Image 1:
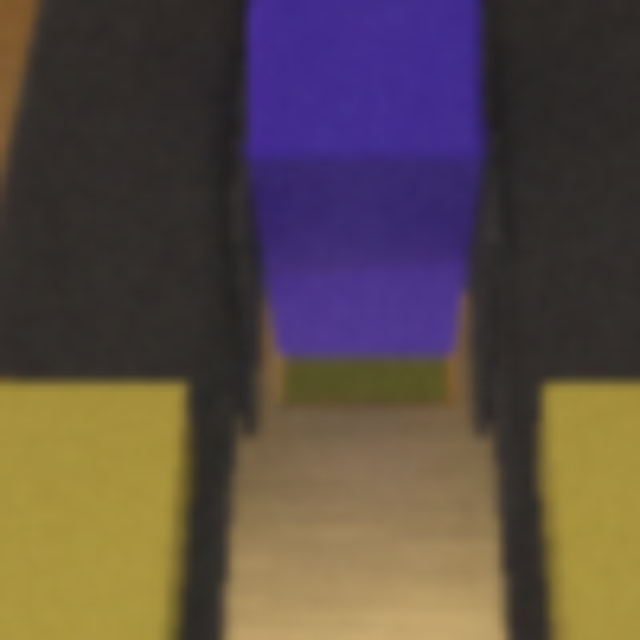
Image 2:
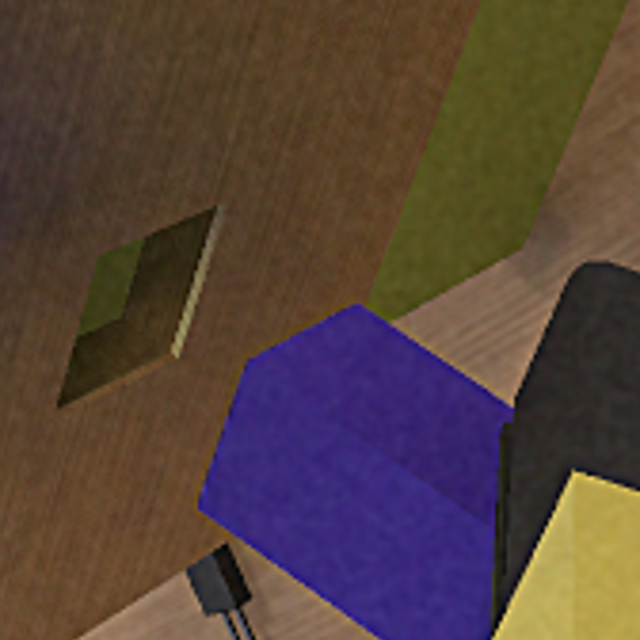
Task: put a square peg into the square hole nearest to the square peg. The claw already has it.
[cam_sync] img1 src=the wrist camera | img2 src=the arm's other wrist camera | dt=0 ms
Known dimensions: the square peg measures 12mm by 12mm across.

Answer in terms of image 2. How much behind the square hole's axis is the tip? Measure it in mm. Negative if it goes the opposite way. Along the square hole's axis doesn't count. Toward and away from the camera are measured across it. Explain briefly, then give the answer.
Image 2: tip at [274, 401], square hole at [141, 310]
Image 1: tip at [365, 273], square hole at [365, 319]
Let g be the gap along the axis, d the offset away from image 2's camera, and s the offset downward in image 2
s ≈ 0.0 mm
In image 2 it looks 10.2 mm out along the axis: 0.9 g + 0.43 d = 10.2
In image 1 it looks 3.2 mm out along the axis: 0.28 g + 0.76 d - 0.59 s = 3.2
Solving: g = 11.3 mm, d = 0.0 mm
Answer: 0.0
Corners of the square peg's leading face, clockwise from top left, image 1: [280, 192], [449, 192], [452, 356], [277, 356]
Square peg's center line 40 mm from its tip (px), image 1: [365, 47]
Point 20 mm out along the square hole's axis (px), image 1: [364, 235]
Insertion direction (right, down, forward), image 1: [0.00, 0.40, 0.92]
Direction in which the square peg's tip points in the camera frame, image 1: [0.00, 0.40, 0.92]
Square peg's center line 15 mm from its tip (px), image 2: [458, 529]
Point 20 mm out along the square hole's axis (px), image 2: [381, 475]
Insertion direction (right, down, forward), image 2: [-0.81, -0.55, 0.21]
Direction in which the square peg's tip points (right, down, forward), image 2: [-0.81, -0.55, 0.21]
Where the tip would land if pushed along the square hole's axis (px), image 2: [141, 310]
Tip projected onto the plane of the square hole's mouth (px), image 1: [365, 318]
